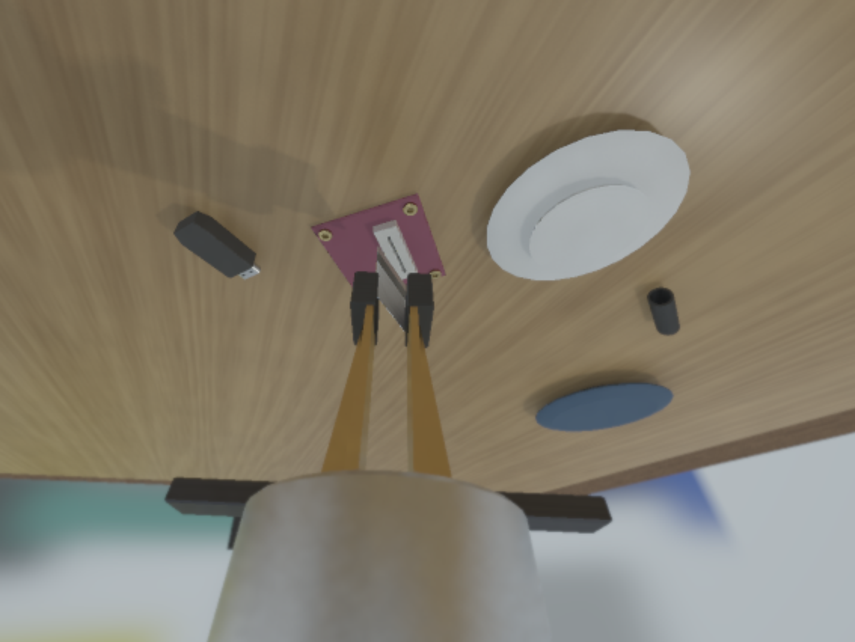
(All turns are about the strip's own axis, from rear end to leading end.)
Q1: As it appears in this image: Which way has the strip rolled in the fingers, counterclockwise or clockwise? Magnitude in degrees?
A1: 29 deg counterclockwise

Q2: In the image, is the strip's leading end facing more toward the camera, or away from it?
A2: Away

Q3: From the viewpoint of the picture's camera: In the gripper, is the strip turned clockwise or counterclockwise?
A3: Counterclockwise
